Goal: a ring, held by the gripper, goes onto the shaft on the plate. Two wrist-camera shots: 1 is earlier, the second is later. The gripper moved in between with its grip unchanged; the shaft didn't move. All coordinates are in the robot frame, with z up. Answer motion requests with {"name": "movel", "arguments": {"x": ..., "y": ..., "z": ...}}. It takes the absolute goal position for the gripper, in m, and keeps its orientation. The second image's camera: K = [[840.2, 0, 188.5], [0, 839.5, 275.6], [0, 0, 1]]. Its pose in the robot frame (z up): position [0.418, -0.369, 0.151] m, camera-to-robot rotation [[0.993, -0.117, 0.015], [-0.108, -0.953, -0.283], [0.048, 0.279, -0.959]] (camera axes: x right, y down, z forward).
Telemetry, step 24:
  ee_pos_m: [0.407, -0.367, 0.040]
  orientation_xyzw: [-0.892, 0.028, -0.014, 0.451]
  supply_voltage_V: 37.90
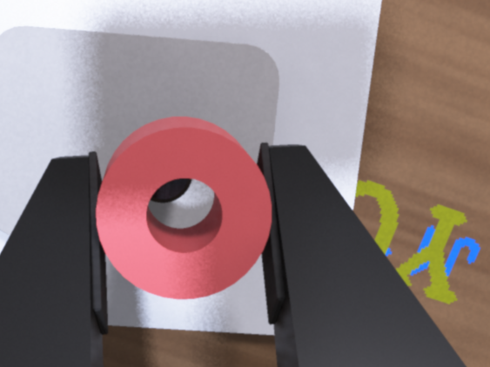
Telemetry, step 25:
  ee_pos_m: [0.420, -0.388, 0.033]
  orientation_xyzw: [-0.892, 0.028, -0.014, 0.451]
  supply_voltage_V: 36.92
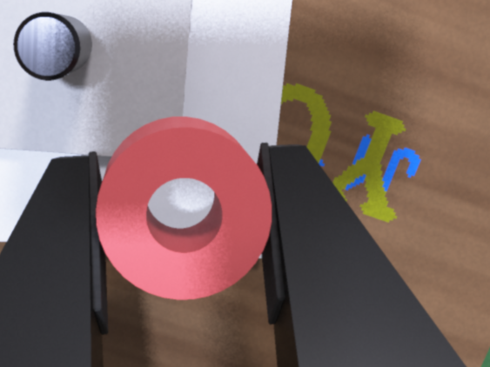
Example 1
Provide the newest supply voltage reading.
36.92 V
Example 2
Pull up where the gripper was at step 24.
[0.407, -0.367, 0.040]
